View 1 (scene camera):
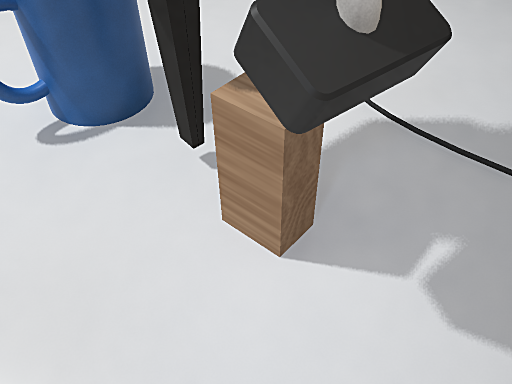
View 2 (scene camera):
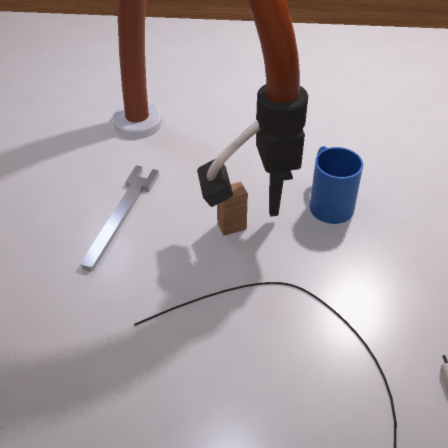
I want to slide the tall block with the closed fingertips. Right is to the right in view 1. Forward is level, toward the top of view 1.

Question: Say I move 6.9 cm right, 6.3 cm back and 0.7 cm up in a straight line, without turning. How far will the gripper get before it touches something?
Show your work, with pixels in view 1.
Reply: Path of the gripper's tip: (192, 142) to (319, 211)
Height above the table: 1.3 cm to 2.0 cm
After 3.9 cm, a finger hits the tall block at (255, 66).
Answer: About 3.9 cm
